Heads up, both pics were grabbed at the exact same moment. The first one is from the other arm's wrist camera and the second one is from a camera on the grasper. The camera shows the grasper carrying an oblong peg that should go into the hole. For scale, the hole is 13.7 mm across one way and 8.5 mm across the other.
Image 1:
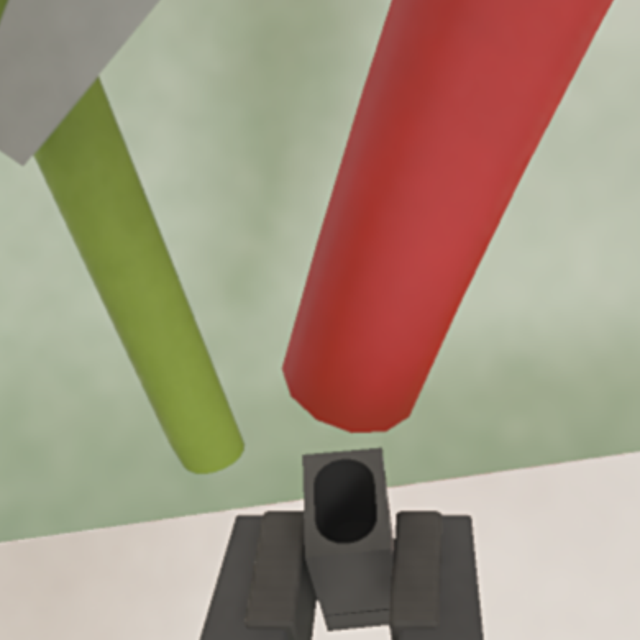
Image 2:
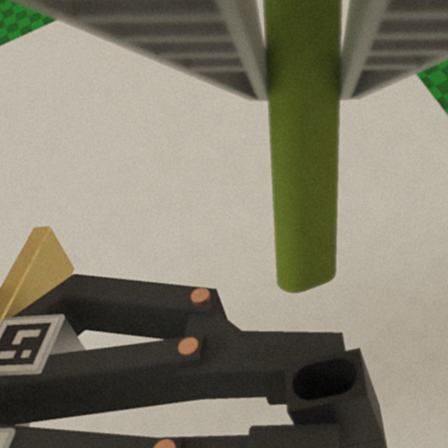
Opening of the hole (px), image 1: (345, 500)
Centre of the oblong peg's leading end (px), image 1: (205, 441)
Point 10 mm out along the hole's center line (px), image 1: (336, 458)
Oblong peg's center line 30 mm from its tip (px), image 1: (105, 211)
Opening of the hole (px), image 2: (324, 378)
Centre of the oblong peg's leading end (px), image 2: (306, 276)
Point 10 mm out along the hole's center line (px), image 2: (312, 350)
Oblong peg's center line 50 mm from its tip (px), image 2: (303, 41)
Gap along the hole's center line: 14.3 mm
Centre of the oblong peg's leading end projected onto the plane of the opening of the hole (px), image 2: (322, 317)
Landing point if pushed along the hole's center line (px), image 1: (230, 503)
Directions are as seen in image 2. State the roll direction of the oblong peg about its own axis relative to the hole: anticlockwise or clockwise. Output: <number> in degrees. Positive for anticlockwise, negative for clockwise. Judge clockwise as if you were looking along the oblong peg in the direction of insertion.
26
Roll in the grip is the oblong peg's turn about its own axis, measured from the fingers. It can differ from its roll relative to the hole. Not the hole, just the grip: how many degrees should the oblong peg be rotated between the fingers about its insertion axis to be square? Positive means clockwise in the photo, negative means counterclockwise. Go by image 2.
28°
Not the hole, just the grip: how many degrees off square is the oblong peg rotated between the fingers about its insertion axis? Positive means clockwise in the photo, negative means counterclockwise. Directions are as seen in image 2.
-28°
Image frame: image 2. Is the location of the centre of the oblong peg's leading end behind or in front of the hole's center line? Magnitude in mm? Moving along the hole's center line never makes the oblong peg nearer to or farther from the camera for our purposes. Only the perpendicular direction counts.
Behind, 14.6 mm
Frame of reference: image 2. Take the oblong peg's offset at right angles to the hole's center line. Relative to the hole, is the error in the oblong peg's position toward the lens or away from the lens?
Away from the lens
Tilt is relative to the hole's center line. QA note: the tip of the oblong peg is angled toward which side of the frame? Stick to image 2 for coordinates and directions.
Left
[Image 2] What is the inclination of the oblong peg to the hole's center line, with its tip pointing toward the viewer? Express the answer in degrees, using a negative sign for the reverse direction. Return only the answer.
3
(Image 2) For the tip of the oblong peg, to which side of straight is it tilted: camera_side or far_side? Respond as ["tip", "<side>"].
["tip", "camera_side"]
